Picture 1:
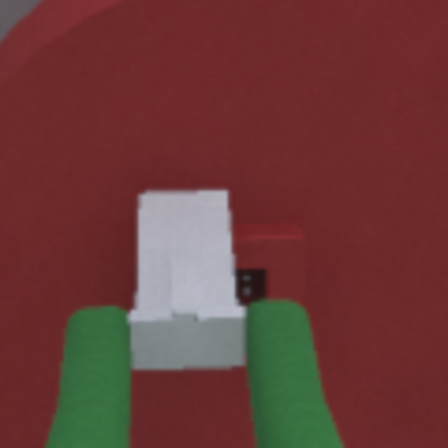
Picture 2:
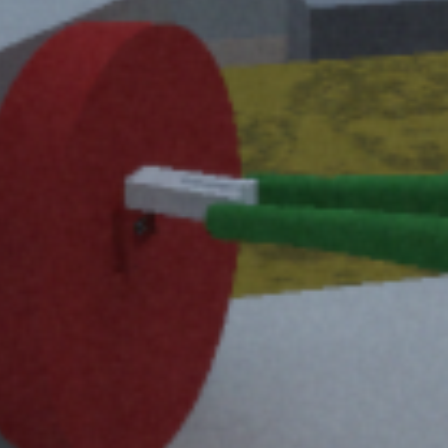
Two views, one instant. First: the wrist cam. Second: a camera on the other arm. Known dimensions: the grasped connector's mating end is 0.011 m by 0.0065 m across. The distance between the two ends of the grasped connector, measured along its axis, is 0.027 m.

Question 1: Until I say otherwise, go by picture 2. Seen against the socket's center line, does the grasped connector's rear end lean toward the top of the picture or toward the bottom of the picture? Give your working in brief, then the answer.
Tip at [134, 186]
20 mm back along its center line: [214, 198]
If it were straight, that would be at [214, 194]
The difference has a component of 4.1 px toward the bottom of the picture
At about 4.46 px/mm, that's 4.1 / 4.46 = 0.9 mm
Its rear end leans asin(0.9 / 20) = 3° that way, so its tip points toward the top of the picture
Final answer: Down
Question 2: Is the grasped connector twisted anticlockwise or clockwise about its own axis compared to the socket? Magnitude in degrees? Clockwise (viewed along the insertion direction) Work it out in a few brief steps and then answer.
Across its tip, its midline runs from [134, 172] to [134, 199]
Matched to the socket, that would run from [134, 172] to [134, 199]
So it's rolled about 0°
Final answer: 0 deg
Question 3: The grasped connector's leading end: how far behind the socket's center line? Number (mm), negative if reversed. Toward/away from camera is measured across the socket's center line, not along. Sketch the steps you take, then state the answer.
Picture 2: tip at [134, 186], socket at [145, 228]
Picture 1: tip at [183, 212], socket at [224, 291]
Let g be the gap along the axis, d the offset away from picture 2's camera, and s the offset downward in picture 2
s ≈ -9.6 mm
In picture 2 it looks -3.8 mm out along the axis: 0.91 g + 0.42 d + 0.01 s = -3.8
In picture 1 it looks -4.3 mm across the axis (right is positive): 0.9 d - 0.44 s = -4.3
Solving: g = 0.3 mm, d = -9.5 mm
Final answer: -9.5
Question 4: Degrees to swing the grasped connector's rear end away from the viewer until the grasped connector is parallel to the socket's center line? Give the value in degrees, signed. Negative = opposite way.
-1
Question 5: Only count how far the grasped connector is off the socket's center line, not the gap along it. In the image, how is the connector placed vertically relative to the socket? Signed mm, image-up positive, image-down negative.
+9.6 mm
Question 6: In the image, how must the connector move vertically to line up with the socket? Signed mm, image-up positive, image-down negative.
-9.6 mm
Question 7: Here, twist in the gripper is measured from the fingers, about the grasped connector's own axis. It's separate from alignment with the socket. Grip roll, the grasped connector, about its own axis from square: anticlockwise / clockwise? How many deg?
0 deg
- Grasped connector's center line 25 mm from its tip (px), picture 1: [187, 331]
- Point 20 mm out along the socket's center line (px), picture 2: [224, 238]
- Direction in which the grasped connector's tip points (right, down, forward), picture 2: [-0.88, -0.15, 0.46]
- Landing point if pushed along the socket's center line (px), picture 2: [133, 185]
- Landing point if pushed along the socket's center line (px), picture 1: [183, 211]
